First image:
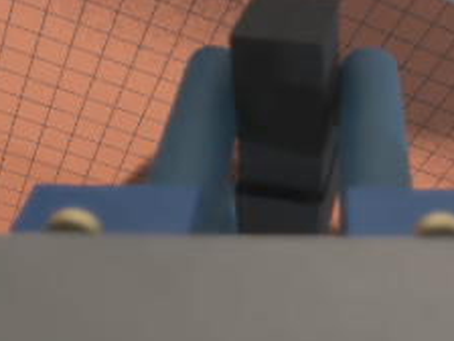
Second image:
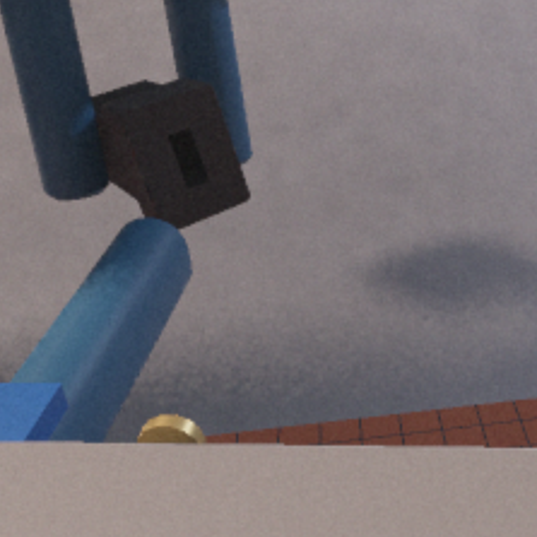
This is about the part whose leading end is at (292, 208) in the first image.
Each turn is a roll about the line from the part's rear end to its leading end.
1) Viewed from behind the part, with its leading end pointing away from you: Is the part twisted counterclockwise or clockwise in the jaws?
clockwise
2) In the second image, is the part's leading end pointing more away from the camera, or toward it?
toward
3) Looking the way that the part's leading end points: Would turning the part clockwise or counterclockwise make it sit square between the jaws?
counterclockwise
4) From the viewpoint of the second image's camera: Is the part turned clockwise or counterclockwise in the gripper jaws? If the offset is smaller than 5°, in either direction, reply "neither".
counterclockwise
